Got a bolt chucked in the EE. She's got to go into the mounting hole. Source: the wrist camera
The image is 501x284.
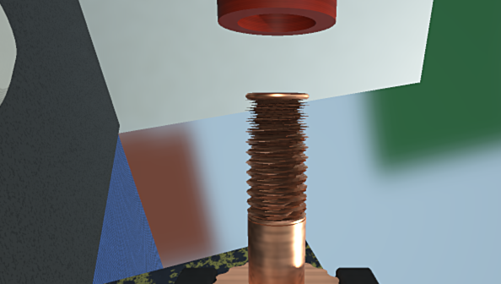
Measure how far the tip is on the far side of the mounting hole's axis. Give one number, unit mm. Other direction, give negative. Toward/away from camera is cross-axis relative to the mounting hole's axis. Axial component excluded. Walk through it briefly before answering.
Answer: Tip at [277, 93], mounting hole at [276, 23]
Gap along the axis ≈ 11.4 mm
Pushed straight in, it lands at [277, 24]
Its miss has a component of 0.7 px to the far side
Scale that way ≈ 1.36 px/mm
Offset = 0.7 / 1.36 = 0.5 mm
Answer: 0.5
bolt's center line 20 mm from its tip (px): [276, 200]
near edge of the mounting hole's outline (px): [276, 13]
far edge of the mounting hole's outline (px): [276, 32]
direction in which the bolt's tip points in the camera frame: [0.00, -0.97, -0.25]
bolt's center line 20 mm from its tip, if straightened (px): [277, 200]
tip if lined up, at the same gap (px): [276, 93]
